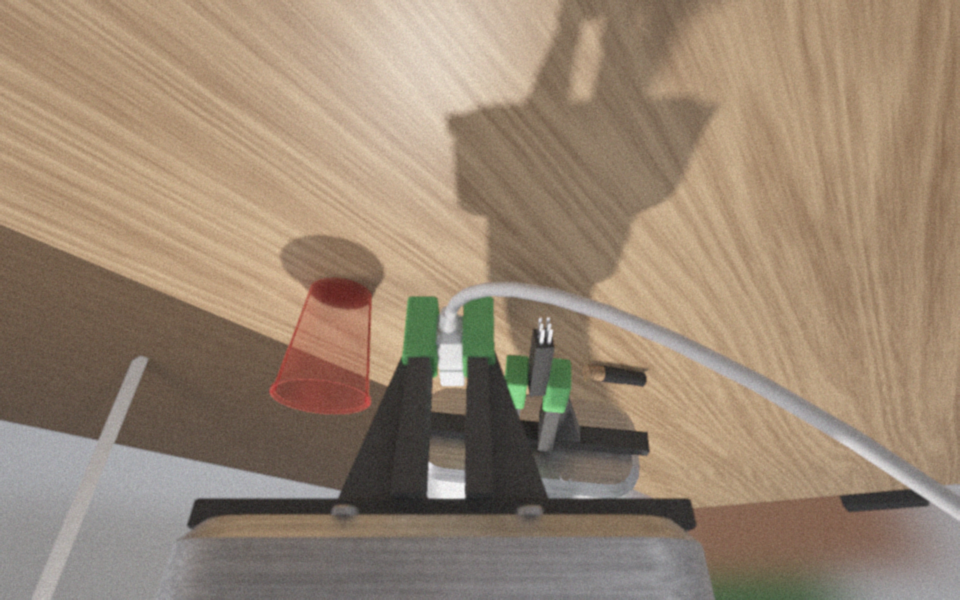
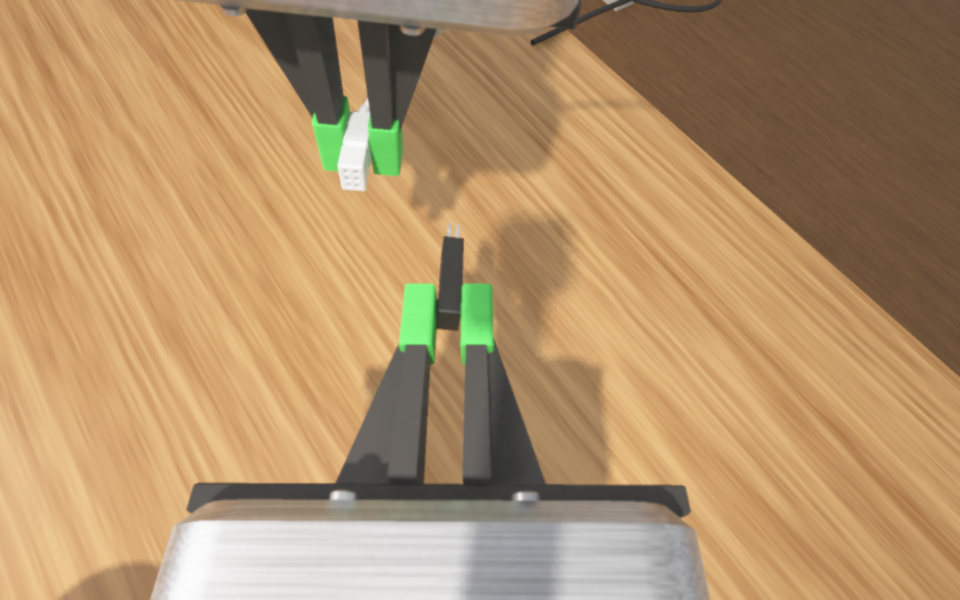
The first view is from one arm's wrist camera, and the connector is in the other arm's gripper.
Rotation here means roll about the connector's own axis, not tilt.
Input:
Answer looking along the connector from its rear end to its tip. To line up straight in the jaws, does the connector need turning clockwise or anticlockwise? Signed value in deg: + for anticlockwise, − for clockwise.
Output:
+9
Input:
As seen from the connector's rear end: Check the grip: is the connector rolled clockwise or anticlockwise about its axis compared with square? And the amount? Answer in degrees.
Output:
9° clockwise
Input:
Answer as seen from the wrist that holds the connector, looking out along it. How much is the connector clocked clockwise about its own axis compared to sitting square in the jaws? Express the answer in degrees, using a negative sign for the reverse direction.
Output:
+9
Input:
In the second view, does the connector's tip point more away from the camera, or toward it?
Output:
away
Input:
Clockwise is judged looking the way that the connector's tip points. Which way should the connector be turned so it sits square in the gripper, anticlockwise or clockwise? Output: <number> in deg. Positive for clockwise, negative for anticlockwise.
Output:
-9
